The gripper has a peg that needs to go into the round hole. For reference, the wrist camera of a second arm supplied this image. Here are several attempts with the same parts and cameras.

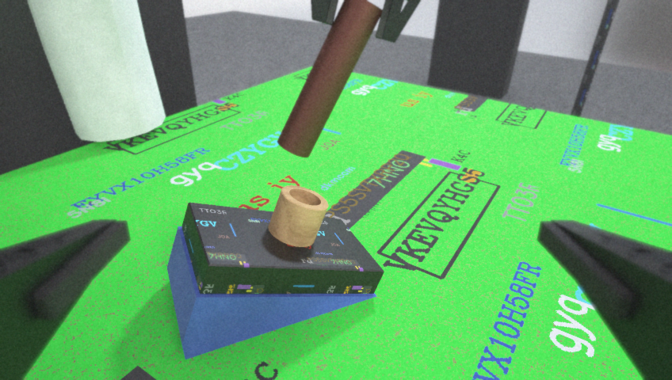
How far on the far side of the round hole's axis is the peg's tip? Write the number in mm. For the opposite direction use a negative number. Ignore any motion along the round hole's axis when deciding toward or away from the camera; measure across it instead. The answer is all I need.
-30.3
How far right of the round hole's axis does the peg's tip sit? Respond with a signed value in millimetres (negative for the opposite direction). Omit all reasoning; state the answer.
-11.5
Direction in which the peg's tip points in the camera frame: [-0.46, 0.83, 0.33]

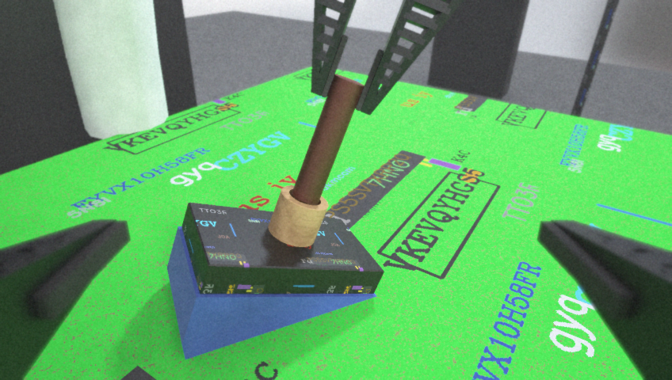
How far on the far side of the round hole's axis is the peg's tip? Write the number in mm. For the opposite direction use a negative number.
0.0
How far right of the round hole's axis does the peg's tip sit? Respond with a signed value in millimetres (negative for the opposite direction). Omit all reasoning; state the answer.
0.1
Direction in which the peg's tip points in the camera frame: [-0.35, 0.87, 0.34]

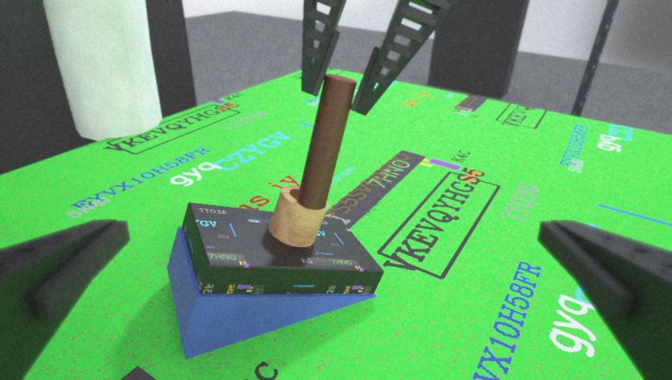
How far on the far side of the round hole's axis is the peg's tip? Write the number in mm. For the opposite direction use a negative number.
-6.2
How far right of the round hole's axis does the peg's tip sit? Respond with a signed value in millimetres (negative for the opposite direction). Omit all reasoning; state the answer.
3.5
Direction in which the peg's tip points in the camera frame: [-0.23, 0.89, 0.39]

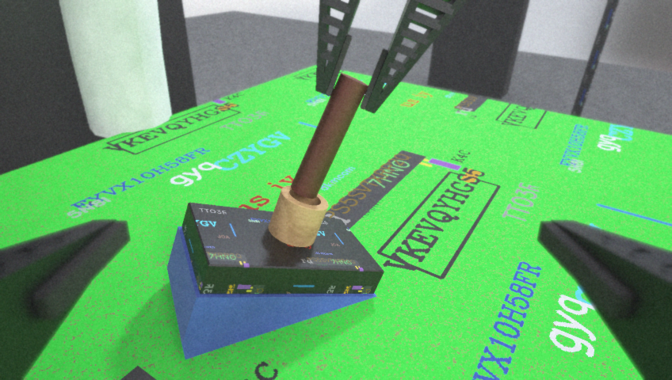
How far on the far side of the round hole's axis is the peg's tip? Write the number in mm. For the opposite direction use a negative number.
3.9
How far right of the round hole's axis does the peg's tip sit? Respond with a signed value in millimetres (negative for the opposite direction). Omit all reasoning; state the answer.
-1.7
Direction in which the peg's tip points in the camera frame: [-0.41, 0.85, 0.33]

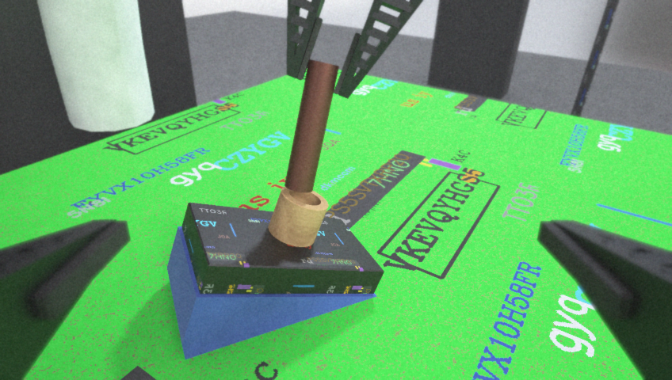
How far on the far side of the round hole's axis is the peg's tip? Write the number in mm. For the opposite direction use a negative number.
-0.5
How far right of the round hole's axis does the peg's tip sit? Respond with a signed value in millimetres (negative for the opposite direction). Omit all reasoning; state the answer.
-4.4
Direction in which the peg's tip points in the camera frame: [-0.21, 0.94, 0.27]

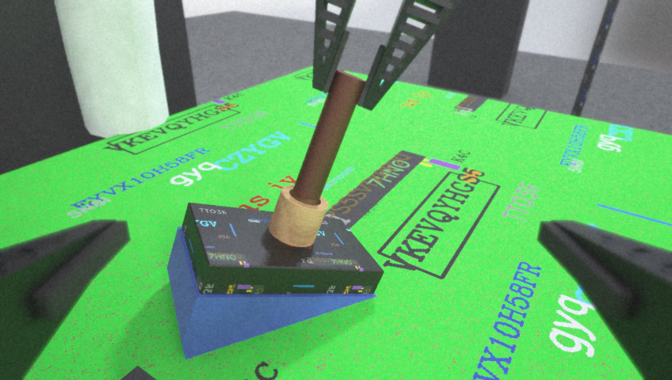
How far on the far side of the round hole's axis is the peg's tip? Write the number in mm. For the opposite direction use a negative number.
0.0
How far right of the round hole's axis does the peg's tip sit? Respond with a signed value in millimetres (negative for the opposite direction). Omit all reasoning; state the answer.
0.0
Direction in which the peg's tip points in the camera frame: [-0.35, 0.87, 0.34]

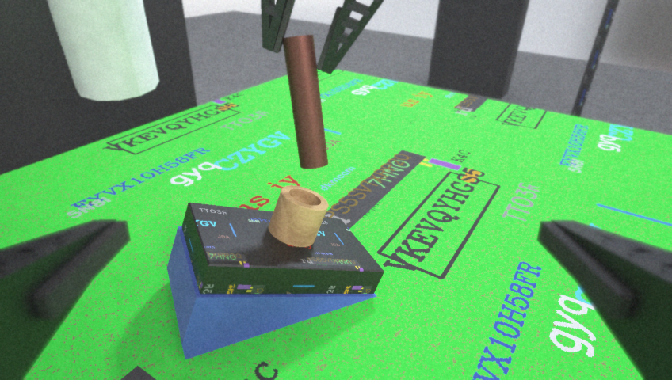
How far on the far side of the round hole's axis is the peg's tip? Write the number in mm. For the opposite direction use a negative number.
5.2
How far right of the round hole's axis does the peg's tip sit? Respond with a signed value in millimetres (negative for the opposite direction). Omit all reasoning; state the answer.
-1.3
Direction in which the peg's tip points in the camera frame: [0.11, 0.94, 0.31]

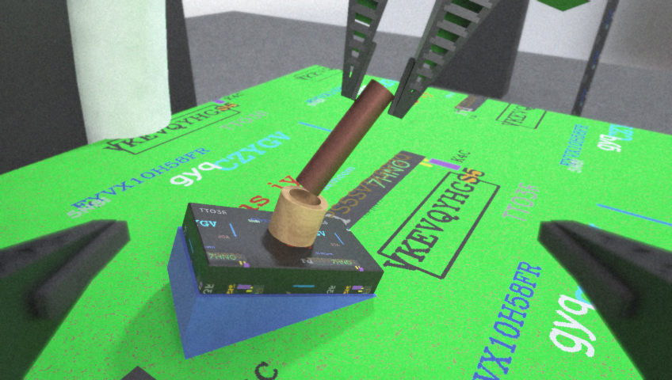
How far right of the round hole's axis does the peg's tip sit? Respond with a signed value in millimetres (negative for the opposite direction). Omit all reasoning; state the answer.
-0.9
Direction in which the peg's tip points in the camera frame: [-0.61, 0.79, 0.10]
